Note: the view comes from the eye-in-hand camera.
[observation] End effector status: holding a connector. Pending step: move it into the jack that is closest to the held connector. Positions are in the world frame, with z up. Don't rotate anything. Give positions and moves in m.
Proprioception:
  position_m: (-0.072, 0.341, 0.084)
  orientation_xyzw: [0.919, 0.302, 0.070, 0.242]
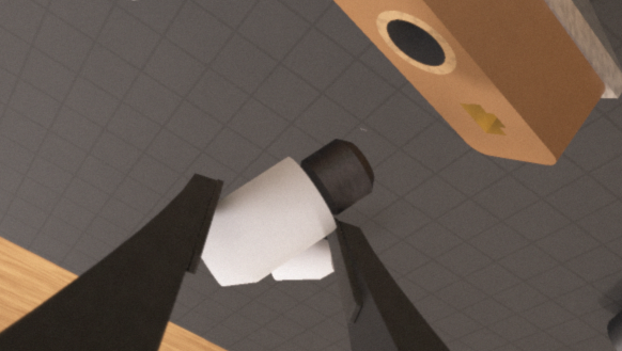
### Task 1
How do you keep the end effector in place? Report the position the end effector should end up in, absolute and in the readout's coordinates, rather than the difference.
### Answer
(-0.072, 0.341, 0.084)
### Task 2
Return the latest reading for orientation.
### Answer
[0.919, 0.302, 0.070, 0.242]
